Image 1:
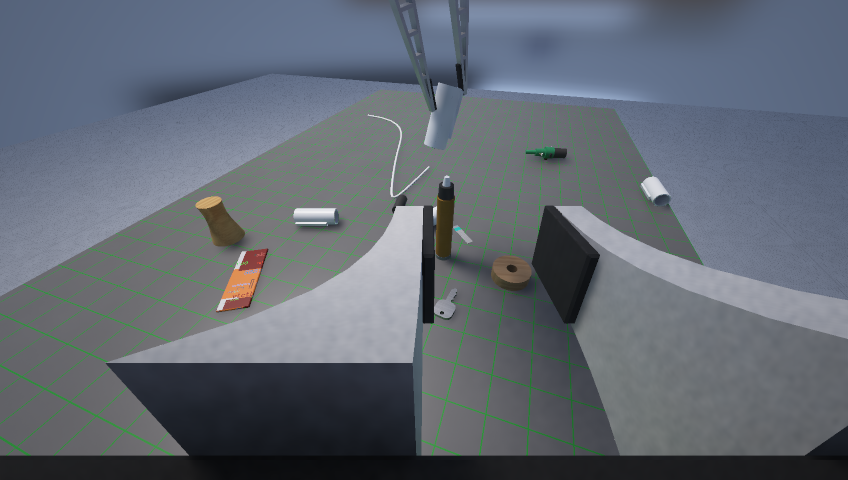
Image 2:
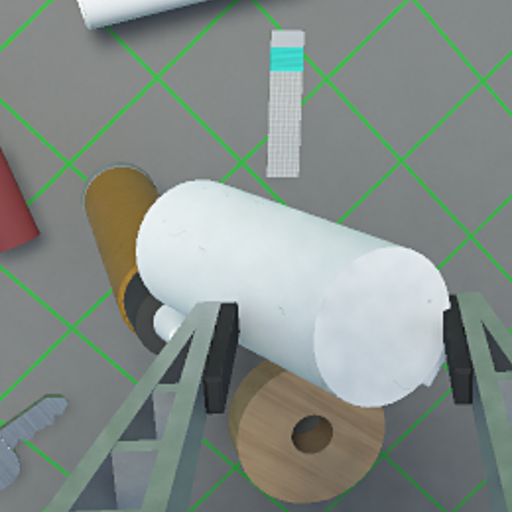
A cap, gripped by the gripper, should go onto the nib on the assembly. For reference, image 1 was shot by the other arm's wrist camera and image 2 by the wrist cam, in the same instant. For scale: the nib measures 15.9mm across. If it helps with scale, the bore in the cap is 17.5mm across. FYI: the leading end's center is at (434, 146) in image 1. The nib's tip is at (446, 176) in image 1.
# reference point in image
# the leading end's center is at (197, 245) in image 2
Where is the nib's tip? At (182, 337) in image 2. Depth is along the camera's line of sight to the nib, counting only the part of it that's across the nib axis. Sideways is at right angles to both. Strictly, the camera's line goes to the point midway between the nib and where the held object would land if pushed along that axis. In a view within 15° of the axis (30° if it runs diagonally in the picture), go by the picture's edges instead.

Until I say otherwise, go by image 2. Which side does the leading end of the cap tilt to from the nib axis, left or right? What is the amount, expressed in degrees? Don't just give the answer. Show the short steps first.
Leading end at (197, 245)
50 mm back along its center line: (376, 324)
If it were straight, that would be at (263, 358)
The difference has a component of 118.4 px right
At about 8.0 px/mm, that's 118.4 / 8.0 = 14.8 mm
Its rear end leans asin(14.8 / 50) = 17° that way, so its leading end points left
=> 17° left
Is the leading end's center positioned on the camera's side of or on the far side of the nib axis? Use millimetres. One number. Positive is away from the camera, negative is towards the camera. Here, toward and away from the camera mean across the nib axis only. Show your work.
Image 2: leading end at (197, 245), nib at (182, 337)
Image 1: leading end at (434, 146), nib at (446, 176)
Let g be the gap along the axis, d the offset away from image 2's camera, and s the offset to the right in image 2
s ≈ 9.0 mm
In image 2 it looks -12.2 mm out along the axis: 0.37 g + 0.93 d - 0.05 s = -12.2
In image 1 it looks 27.7 mm out along the axis: 0.88 g - 0.26 d + 0.39 s = 27.7
Solving: g = 21.3 mm, d = -21.1 mm
=> -21.1
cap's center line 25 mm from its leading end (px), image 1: (441, 118)
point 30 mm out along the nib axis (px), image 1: (448, 145)
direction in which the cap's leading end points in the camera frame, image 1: [-0.24, 0.84, 0.48]
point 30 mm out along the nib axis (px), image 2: (212, 402)
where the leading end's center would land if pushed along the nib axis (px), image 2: (177, 211)
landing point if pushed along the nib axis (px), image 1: (434, 167)
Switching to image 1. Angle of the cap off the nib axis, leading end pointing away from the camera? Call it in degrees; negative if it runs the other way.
-12
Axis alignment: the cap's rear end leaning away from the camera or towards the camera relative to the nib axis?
away
